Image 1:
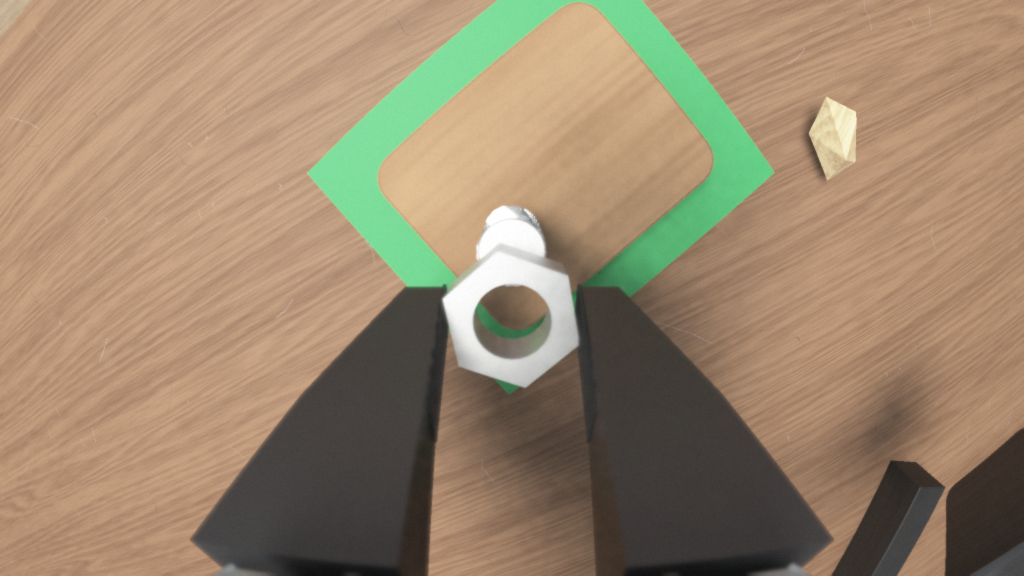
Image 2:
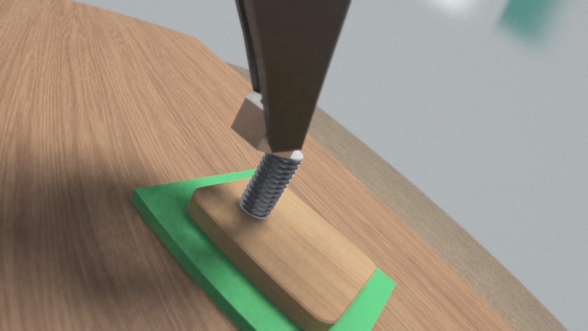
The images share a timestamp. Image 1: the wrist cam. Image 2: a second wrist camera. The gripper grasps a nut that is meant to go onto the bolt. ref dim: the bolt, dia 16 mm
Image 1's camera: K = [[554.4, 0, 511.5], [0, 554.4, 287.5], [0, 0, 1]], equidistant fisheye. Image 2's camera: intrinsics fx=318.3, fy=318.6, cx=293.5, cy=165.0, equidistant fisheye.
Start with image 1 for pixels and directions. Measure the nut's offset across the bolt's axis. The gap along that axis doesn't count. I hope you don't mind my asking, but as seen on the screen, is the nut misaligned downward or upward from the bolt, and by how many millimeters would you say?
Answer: Downward, 12.1 mm
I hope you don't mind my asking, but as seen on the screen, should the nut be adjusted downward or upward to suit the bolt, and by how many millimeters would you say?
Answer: Upward, 12.1 mm
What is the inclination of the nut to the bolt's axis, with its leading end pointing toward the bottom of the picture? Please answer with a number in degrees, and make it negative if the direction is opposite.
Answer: 0.0
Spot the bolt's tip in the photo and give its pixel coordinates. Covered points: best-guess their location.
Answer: (511, 252)
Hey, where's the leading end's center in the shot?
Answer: (512, 305)
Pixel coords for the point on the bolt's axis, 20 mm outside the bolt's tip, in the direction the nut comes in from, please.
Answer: (511, 270)
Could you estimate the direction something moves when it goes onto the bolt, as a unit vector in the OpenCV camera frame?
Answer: [0.00, -0.23, 0.97]
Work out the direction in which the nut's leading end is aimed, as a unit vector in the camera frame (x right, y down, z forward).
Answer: [0.00, -0.23, 0.97]
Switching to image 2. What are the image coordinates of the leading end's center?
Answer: (262, 138)
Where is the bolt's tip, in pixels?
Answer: (288, 148)
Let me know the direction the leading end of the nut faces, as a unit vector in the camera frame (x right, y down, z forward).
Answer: [-0.48, 0.80, 0.36]
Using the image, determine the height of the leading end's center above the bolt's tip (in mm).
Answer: 0.1
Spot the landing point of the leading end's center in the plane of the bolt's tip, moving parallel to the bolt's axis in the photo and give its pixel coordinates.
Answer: (262, 138)
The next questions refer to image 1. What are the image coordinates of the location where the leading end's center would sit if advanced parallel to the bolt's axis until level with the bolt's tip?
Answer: (512, 304)
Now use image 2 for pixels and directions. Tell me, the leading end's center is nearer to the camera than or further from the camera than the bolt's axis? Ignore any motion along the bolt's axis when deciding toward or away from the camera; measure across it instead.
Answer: nearer
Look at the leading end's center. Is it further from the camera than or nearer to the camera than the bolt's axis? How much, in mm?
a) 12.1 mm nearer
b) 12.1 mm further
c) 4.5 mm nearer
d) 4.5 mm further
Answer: c
